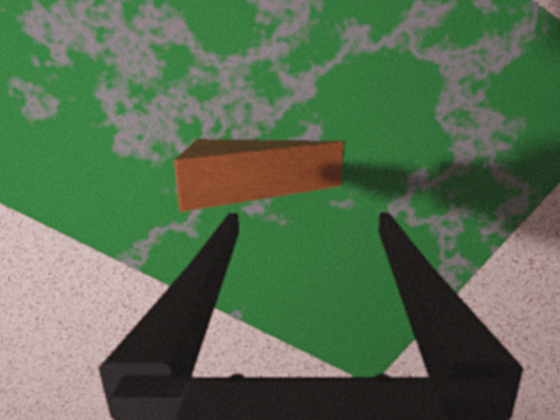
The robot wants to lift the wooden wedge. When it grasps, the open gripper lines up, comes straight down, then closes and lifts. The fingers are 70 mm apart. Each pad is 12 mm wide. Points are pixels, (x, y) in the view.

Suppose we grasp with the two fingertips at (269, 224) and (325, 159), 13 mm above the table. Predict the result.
It slips out of the fingers as they lift.
